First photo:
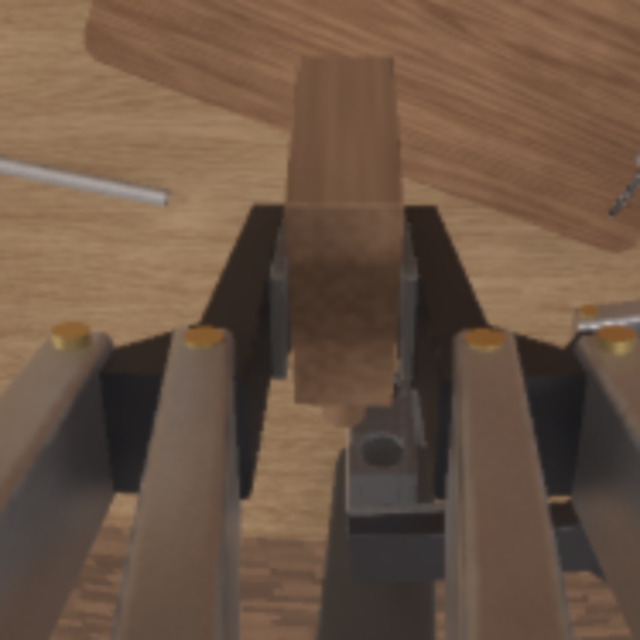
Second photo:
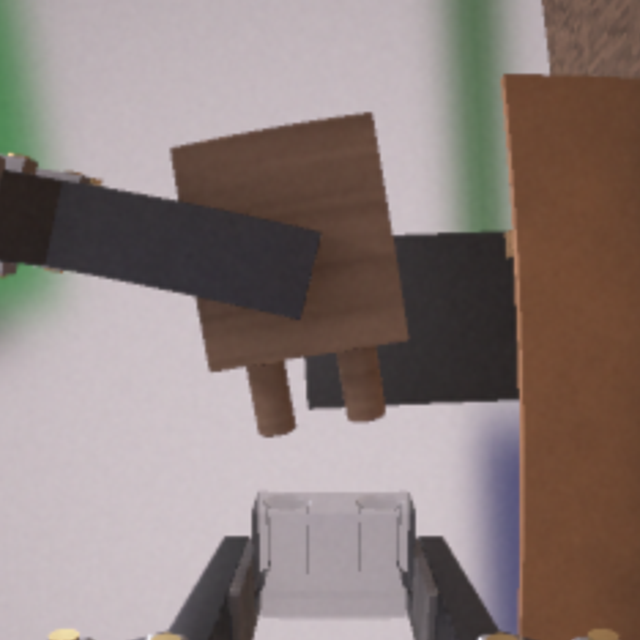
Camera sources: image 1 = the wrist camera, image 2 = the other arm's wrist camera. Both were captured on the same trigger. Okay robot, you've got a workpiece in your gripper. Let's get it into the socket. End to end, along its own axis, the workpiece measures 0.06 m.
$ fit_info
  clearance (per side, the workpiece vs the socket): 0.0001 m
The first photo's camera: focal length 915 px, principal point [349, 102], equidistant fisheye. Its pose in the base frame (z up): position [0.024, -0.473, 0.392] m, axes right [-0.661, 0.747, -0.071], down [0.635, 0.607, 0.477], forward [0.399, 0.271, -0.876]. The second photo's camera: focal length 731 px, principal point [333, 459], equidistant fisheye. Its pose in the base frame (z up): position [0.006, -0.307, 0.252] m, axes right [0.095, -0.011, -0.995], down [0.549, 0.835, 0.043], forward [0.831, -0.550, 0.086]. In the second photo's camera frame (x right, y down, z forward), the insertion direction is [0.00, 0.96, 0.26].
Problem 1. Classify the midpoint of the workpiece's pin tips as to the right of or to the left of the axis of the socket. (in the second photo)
Left
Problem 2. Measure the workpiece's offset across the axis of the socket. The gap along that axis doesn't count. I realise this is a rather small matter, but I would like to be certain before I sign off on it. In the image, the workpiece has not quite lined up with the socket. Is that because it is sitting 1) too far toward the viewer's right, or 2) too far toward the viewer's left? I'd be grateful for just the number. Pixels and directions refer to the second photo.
2
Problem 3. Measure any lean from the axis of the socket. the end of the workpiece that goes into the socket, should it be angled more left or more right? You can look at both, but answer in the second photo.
left
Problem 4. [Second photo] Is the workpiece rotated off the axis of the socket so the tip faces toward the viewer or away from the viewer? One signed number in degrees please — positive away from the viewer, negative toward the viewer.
0
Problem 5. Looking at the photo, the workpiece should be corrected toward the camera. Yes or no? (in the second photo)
Yes
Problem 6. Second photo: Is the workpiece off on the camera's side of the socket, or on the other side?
the other side
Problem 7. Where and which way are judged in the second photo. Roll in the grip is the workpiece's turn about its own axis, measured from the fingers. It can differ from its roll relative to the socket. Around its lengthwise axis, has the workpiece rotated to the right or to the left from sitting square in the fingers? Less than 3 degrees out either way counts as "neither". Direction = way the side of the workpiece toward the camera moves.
neither
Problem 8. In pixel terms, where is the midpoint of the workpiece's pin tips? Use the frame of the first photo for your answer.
[343, 374]
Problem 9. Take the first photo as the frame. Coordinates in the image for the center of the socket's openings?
[380, 416]
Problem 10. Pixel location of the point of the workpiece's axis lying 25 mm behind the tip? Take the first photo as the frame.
[344, 285]
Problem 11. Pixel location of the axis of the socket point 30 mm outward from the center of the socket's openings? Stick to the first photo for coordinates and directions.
[385, 302]
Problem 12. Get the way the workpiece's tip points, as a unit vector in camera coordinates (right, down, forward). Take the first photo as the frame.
[-0.01, 0.83, 0.56]
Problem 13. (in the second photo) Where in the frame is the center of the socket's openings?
[333, 501]
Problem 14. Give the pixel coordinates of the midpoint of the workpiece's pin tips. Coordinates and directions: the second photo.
[322, 425]
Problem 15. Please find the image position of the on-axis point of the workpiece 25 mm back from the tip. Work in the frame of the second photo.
[301, 305]
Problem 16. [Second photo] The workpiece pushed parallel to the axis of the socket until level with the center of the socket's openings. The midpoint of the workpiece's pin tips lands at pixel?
[322, 490]
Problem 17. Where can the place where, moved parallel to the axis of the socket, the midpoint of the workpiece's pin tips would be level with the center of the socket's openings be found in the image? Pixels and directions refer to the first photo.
[343, 424]
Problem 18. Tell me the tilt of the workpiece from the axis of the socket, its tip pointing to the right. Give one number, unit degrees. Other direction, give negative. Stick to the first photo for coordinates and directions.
0
